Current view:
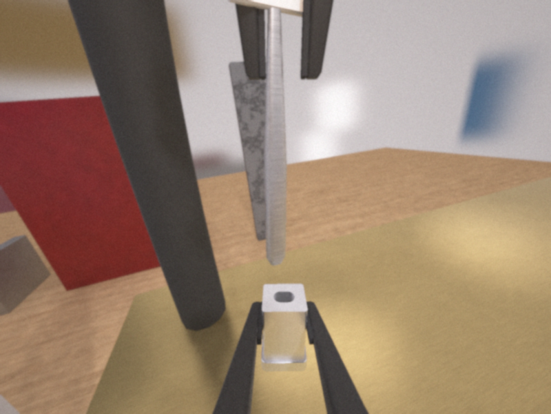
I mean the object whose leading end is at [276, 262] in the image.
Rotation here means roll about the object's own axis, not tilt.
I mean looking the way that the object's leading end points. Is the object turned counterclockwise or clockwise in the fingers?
counterclockwise

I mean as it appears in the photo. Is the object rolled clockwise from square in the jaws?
no

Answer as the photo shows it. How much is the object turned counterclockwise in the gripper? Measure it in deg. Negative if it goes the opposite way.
23

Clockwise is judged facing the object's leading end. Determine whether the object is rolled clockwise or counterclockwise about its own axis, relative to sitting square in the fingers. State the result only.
clockwise
